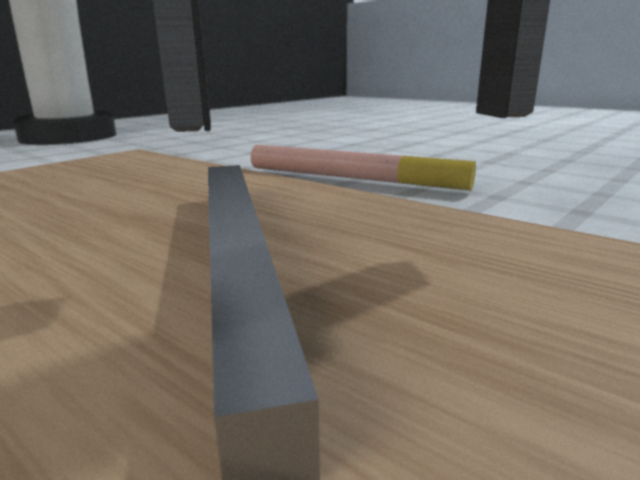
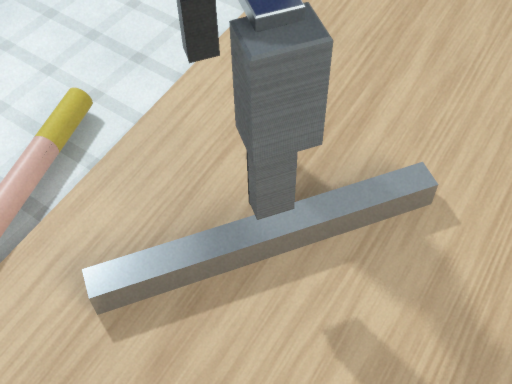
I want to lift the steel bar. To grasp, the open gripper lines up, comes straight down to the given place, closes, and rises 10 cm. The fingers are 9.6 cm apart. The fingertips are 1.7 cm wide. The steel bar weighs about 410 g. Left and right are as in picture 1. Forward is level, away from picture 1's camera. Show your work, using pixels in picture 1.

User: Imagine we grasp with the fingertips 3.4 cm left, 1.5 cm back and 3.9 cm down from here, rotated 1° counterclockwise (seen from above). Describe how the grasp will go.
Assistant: Open fingertips: [105, 264] and [392, 234]
Their height above the table: 0.9 cm
Way in: clear.
The fingers overlap it by 0.8 cm from their tips.
Width at the pads: 1.6 cm
Once gripped, the pads press on it head-on.
Weight: about 410 g
Center of mass: [236, 246], 0.5 cm horizontally from the middle of where it's gripped
The pads can hold that.
Answer: It's held firmly, and lifts cleanly.
